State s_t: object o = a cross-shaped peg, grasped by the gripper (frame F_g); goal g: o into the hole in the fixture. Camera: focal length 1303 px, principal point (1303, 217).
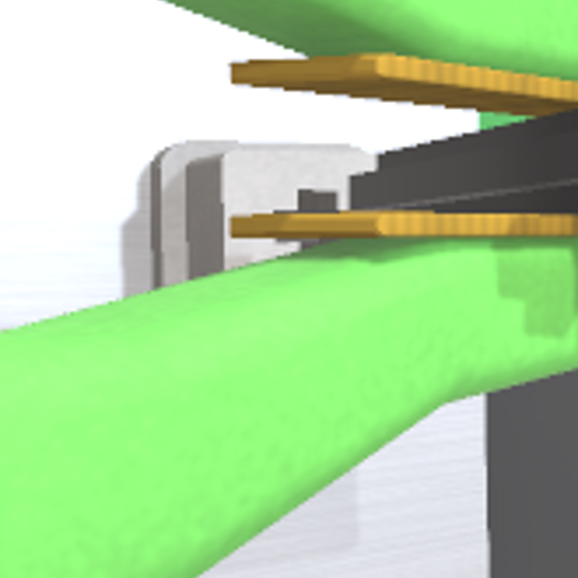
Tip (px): (396, 194)
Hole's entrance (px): (318, 225)
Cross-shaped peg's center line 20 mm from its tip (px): (481, 180)
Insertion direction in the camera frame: [-0.78, 0.03, 0.63]
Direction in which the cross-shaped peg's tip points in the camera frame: [-0.77, 0.04, 0.63]
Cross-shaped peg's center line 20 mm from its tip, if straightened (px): (481, 184)
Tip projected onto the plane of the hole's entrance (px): (304, 205)
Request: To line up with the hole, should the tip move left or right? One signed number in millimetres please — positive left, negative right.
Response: -1.2
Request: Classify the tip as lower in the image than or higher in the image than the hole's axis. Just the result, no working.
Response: Higher
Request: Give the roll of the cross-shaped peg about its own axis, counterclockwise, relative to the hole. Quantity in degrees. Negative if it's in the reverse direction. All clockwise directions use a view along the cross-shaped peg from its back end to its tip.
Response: -1
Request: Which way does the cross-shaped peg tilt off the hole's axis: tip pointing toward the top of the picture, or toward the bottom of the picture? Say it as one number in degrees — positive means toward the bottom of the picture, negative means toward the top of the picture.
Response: 1
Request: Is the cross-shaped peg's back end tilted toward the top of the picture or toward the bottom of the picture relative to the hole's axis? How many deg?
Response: Up, 1°
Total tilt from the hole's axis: 1°
